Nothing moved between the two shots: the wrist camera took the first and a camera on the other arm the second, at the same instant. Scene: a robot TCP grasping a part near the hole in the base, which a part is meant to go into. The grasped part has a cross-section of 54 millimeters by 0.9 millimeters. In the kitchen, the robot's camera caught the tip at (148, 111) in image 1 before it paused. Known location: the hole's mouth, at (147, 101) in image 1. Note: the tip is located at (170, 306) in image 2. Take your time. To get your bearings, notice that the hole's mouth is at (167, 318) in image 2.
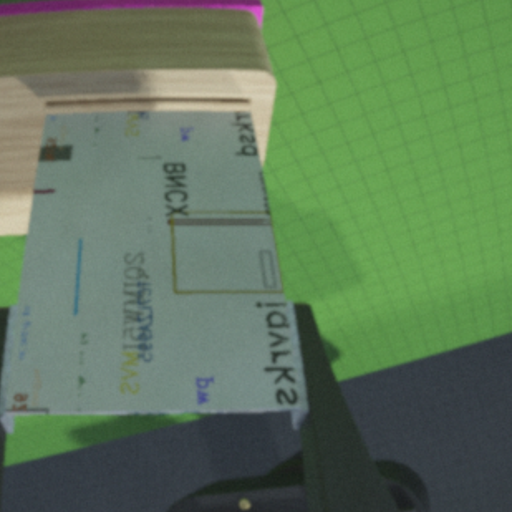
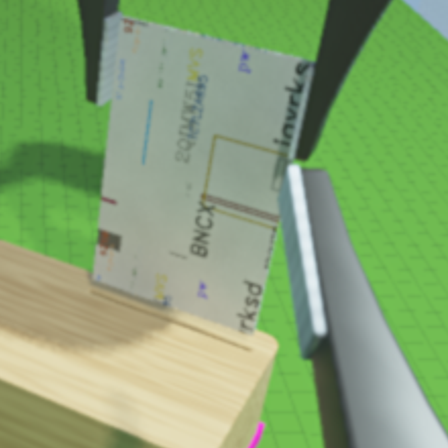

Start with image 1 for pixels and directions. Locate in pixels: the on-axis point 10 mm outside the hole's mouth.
(147, 124)
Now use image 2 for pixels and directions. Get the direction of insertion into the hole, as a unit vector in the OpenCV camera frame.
[-0.07, 0.84, 0.54]
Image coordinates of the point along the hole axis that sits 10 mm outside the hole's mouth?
(171, 292)
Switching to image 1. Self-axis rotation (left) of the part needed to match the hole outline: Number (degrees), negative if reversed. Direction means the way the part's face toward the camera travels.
0
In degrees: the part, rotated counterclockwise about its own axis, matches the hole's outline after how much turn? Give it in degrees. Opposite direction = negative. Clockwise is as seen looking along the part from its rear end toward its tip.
0
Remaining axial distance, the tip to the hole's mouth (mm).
4.7 mm
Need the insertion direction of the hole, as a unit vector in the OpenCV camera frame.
[-0.01, -0.87, 0.49]
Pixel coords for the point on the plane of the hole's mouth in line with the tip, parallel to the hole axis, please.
(148, 101)
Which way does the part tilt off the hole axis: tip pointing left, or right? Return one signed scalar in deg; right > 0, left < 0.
0
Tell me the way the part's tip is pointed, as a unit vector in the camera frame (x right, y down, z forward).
[-0.01, -0.87, 0.49]
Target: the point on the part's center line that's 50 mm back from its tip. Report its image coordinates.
(150, 256)
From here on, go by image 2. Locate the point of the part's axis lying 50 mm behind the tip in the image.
(194, 162)
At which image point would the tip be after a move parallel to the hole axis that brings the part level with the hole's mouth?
(168, 318)
